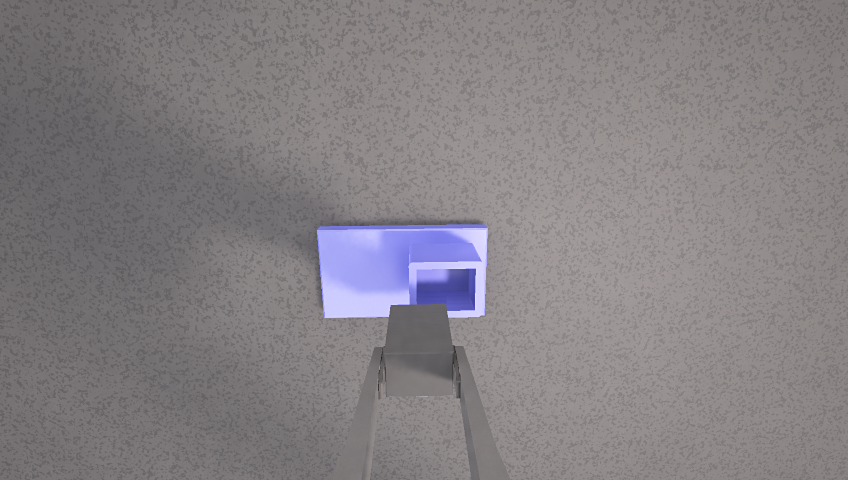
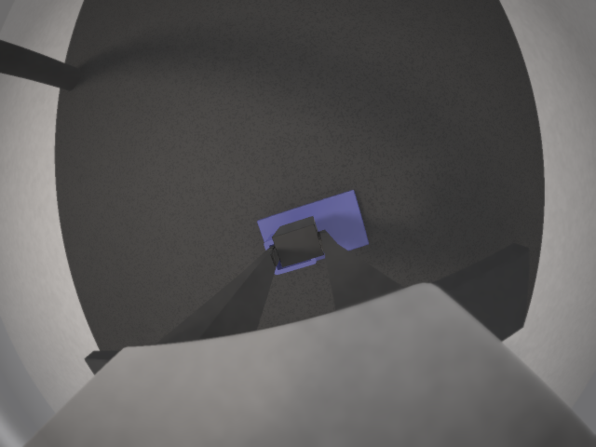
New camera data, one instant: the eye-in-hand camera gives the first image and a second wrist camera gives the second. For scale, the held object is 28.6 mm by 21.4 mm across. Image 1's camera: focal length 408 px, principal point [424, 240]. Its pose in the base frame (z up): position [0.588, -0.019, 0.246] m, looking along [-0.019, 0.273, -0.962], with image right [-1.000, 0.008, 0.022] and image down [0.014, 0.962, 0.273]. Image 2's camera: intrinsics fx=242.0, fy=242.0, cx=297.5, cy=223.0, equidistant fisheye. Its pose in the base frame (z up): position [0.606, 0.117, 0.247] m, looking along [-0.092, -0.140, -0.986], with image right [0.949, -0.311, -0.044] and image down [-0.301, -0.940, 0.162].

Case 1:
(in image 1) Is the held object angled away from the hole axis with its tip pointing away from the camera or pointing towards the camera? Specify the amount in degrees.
Towards, 1°
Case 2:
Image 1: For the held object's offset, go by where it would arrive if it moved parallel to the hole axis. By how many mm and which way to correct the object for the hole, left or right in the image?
16.0 mm right
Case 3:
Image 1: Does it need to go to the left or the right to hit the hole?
right
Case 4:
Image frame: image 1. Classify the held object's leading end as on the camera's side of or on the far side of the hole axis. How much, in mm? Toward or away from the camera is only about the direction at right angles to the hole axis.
Far side, 14.0 mm
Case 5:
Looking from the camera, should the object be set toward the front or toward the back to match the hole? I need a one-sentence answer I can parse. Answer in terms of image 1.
It should be set toward the front.
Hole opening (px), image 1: [446, 290]
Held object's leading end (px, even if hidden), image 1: [418, 322]
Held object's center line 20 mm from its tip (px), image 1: [418, 342]
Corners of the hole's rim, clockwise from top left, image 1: [416, 269], [475, 268], [474, 310], [416, 311]
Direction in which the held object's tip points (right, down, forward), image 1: [-0.02, -0.29, 0.96]
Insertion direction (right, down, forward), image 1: [-0.02, -0.27, 0.96]
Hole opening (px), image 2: [290, 253]
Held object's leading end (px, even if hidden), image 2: [300, 233]
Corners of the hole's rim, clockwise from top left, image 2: [268, 245], [302, 235], [311, 260], [277, 270]
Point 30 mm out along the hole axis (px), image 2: [287, 264]
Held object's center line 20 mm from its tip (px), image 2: [299, 238]
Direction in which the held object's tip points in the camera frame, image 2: [0.05, -0.15, 0.99]
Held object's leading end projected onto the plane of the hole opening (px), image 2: [300, 231]
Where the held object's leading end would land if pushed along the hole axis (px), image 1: [418, 317]
